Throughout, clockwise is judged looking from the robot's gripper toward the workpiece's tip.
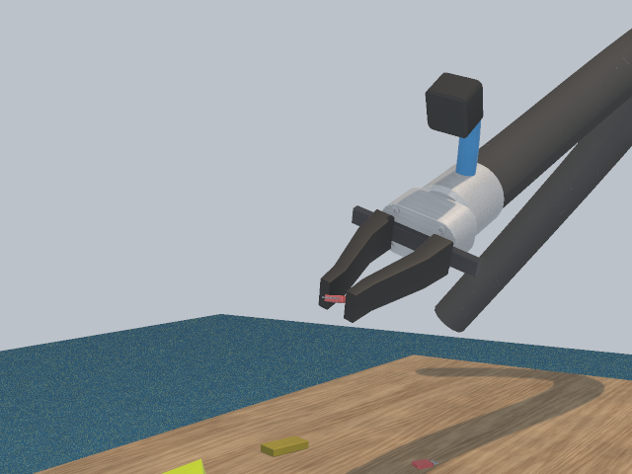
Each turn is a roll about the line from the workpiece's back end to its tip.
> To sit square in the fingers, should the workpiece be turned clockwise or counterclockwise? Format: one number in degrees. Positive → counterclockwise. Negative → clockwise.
22
